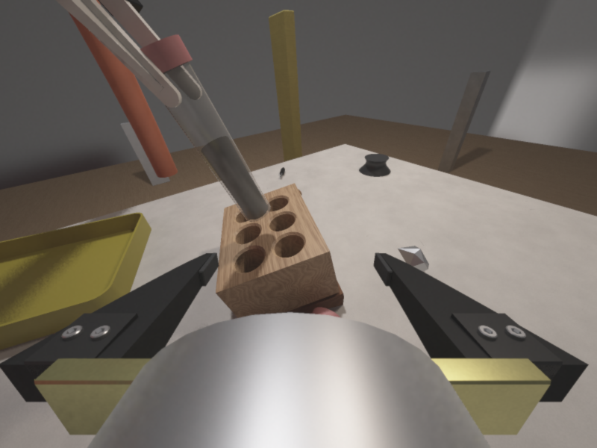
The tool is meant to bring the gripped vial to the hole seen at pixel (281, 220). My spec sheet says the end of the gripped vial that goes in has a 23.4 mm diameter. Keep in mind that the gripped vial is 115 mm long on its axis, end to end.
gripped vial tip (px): [258, 212]
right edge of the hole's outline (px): [293, 215]
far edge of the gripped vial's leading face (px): [256, 206]
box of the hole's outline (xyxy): [268, 212, 294, 229]
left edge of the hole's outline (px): [269, 226]
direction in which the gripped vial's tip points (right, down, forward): [0.33, 0.67, 0.66]
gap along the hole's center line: 23.1 mm
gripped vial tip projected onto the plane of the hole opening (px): [267, 232]
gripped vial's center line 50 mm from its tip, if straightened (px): [232, 157]

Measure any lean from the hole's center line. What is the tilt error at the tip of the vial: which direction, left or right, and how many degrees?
Right, 6°

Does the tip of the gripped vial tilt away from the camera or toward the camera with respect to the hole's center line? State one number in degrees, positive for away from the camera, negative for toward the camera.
3

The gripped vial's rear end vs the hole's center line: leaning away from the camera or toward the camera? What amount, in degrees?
toward, 3°

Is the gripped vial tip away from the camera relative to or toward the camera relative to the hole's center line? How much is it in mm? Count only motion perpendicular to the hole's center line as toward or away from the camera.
toward, 8.2 mm

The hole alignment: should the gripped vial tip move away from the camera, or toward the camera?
away

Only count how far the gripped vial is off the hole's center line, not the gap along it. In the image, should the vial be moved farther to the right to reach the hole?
Yes
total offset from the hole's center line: 18.1 mm
